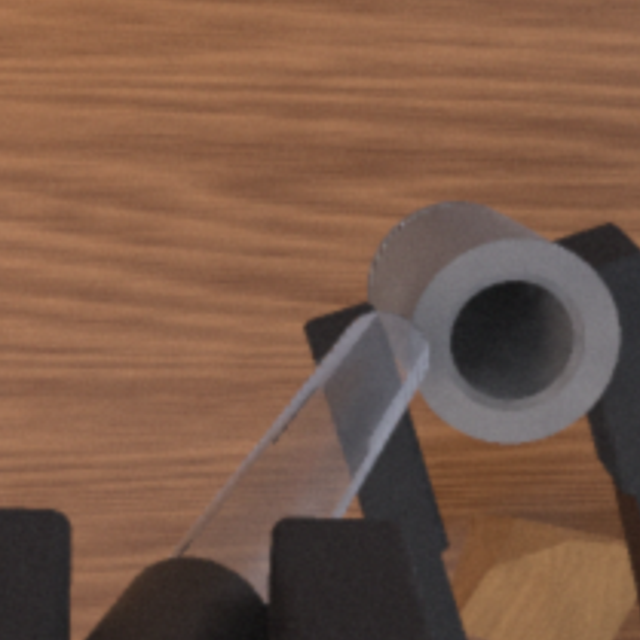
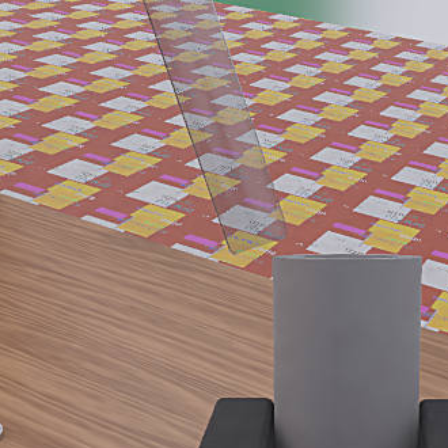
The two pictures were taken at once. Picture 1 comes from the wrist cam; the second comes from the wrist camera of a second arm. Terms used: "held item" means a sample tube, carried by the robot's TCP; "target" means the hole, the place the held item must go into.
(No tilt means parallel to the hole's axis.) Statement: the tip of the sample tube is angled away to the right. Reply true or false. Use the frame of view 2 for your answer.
true
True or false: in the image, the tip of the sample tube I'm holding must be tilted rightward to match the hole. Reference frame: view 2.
False
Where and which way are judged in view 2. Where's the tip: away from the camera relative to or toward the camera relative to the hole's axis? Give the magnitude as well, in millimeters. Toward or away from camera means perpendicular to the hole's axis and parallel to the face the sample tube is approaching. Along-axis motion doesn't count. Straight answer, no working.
4 mm away
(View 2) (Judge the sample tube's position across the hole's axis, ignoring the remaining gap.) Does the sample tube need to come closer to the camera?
Yes.
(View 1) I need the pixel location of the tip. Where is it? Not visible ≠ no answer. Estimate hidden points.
x=385, y=353
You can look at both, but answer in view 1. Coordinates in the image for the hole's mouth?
x=513, y=342
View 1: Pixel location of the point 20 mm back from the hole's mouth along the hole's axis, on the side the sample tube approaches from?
x=549, y=376
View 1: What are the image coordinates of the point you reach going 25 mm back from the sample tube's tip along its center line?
x=338, y=422
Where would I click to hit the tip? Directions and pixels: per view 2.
x=260, y=245
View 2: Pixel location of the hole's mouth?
x=347, y=256
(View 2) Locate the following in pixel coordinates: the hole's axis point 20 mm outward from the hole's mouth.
x=347, y=124
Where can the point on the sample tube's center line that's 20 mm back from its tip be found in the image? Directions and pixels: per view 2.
x=219, y=123
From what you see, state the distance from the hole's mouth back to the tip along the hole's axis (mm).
2
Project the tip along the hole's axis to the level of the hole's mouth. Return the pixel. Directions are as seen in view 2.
x=260, y=255
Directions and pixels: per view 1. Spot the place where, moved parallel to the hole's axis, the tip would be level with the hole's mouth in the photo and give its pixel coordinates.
x=383, y=350
